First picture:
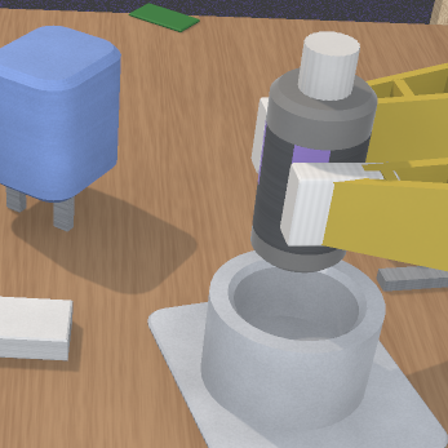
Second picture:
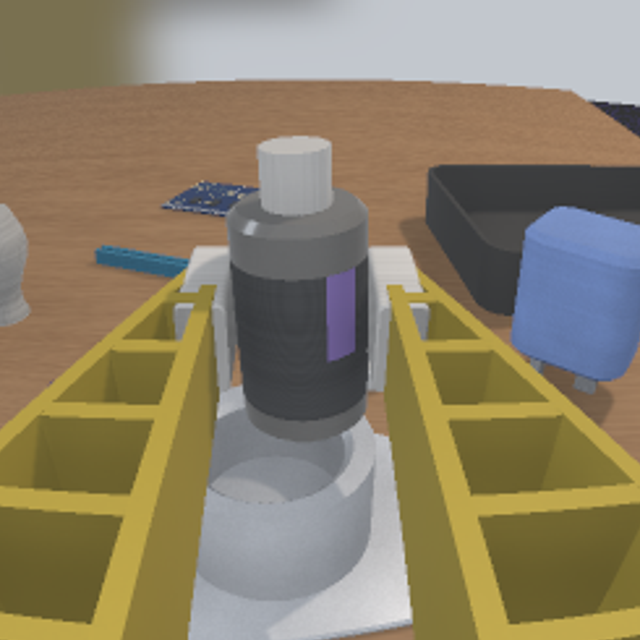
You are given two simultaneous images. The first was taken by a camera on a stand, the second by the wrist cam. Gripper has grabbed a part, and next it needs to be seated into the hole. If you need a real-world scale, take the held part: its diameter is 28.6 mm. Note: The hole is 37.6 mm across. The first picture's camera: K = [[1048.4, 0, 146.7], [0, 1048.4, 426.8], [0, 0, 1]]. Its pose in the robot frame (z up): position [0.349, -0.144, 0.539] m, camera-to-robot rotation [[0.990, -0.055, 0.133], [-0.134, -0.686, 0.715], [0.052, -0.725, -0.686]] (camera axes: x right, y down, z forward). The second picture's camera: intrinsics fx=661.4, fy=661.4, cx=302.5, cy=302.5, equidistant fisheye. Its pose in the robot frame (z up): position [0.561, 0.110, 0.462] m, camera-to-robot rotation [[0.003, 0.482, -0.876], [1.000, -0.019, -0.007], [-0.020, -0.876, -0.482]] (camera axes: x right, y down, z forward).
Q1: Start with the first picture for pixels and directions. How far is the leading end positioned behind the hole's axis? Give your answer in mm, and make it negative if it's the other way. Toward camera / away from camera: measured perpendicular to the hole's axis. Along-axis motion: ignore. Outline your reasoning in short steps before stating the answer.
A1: The first picture: leading end at (297, 248), hole at (297, 297)
The second picture: leading end at (306, 409), hole at (269, 443)
Let g be the gap along the axis, d the offset away from the first picture's camera, and s the offset to the right in the first picture
s ≈ -2.5 mm
In the first picture it looks 14.3 mm out along the axis: 0.82 g + 0.58 d = 14.3
In the second picture it looks 9.2 mm across the axis (right is positive): 0.91 d - 0.41 s = 9.2
Solving: g = 11.1 mm, d = 9.0 mm
So: 9.0

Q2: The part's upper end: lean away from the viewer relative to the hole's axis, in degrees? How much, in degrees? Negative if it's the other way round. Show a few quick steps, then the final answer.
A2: If it were straight, the part would be seen about 57° from end-on
It's seen about 56° from end-on
Its upper end leans 57 - 56 = 1° toward the viewer, so its leading end points away from the viewer
So: -1

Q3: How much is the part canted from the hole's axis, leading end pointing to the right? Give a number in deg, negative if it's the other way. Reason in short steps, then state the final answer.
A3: Leading end at (297, 248)
50 mm back along its center line: (324, 90)
If it were straight, that would be at (326, 88)
The difference has a component of 1.5 px to the left
At about 3.81 px/mm, that's 1.5 / 3.81 = 0.4 mm
Its upper end leans asin(0.4 / 50) = 0° that way
So: 0
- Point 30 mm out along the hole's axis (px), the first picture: (313, 209)
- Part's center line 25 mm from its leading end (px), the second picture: (302, 316)
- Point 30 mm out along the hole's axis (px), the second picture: (262, 340)
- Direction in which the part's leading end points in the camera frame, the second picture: [0.04, 0.88, 0.47]
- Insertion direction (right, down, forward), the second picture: [0.02, 0.88, 0.48]
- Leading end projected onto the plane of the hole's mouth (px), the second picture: (307, 444)
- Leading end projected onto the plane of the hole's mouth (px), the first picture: (292, 278)

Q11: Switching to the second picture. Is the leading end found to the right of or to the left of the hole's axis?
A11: Right

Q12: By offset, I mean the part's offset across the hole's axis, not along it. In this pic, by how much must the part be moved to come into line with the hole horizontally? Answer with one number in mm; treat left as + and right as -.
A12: +9.3 mm

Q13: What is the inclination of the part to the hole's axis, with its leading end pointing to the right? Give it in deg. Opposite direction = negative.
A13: 1
